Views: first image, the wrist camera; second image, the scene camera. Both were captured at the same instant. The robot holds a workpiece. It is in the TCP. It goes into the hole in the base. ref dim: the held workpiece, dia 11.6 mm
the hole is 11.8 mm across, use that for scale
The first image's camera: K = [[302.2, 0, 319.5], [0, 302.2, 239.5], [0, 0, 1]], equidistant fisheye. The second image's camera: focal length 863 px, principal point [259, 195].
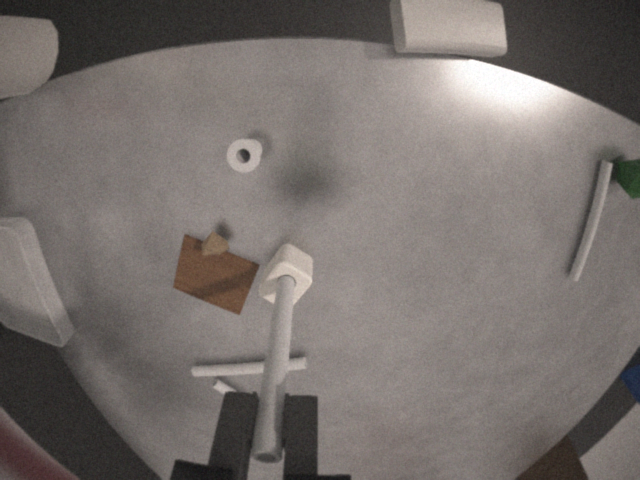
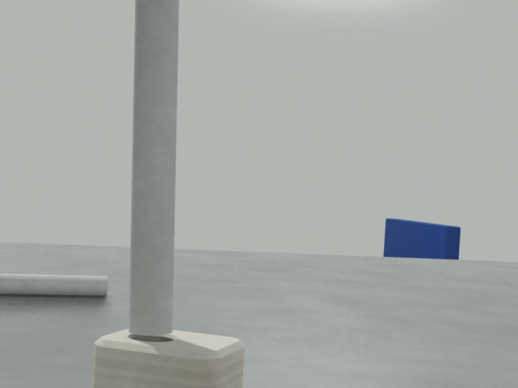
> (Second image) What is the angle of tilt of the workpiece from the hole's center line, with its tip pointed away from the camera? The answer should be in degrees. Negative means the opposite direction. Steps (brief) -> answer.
If it were straight, the workpiece would be seen about 80° from end-on
It's seen about 81° from end-on
Its tail end leans 81 - 80 = 1° farther from the camera, so its tip points closer to the camera
So: -1

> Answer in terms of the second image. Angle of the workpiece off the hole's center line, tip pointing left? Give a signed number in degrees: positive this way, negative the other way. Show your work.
Tip at [150, 331]
50 mm back along its center line: [154, 143]
If it were straight, that would be at [161, 144]
The difference has a component of 7.2 px left
At about 3.79 px/mm, that's 7.2 / 3.79 = 1.9 mm
Its tail end leans asin(1.9 / 50) = 2° that way, so its tip points right
So: -2

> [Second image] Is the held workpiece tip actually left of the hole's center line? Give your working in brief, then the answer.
Tip at [150, 331], hole at [153, 337]
Gap along the axis ≈ 1.5 mm
Pushed straight in, it lands at [150, 337]
Its miss has a component of 2.7 px left
Scale that way ≈ 3.79 px/mm
Offset = 2.7 / 3.79 = 0.7 mm
So: Yes
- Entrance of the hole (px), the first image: [286, 282]
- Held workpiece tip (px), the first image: [286, 283]
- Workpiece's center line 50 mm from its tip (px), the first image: [280, 332]
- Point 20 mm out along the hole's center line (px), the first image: [283, 300]
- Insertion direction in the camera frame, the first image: [0.00, -0.44, 0.90]
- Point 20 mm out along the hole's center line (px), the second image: [157, 262]
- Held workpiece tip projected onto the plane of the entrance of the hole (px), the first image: [286, 281]

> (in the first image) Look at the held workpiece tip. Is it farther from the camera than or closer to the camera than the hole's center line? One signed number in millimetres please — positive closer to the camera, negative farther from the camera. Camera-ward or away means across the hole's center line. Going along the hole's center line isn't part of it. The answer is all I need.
0.7
